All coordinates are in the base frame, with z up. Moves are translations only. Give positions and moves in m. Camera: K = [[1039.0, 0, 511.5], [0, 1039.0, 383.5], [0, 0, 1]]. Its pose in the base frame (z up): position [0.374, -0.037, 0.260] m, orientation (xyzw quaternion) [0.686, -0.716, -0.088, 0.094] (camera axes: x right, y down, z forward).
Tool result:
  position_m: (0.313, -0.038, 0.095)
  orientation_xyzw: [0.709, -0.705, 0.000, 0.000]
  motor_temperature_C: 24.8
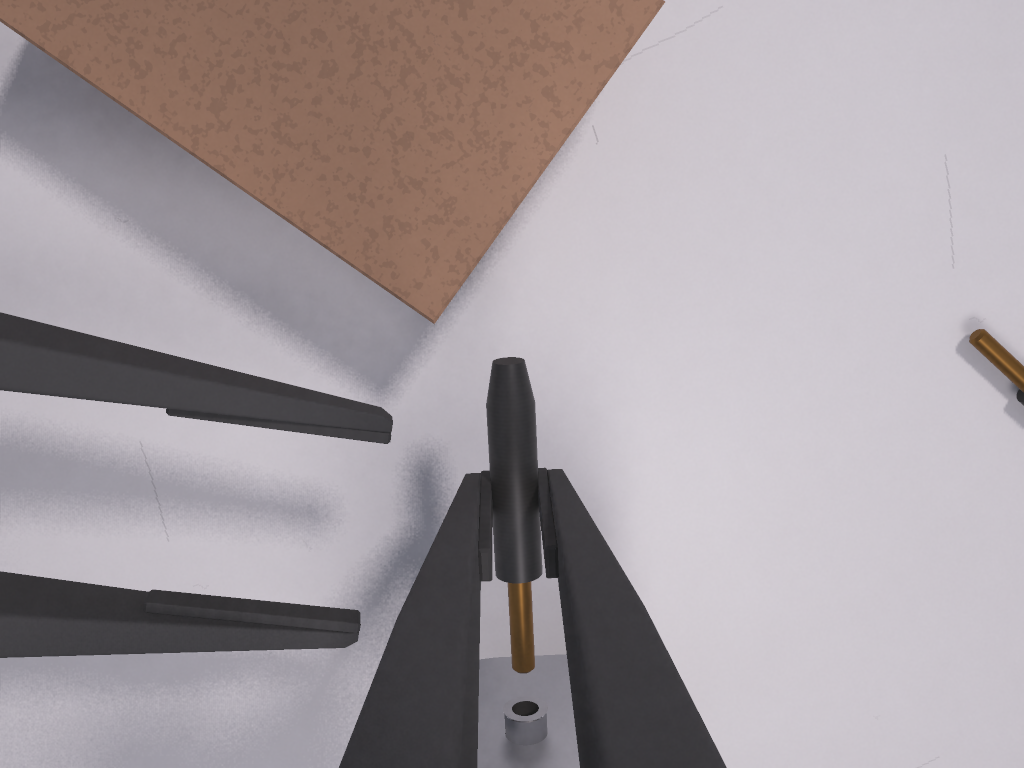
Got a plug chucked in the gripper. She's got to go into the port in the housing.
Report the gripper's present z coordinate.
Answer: 0.095
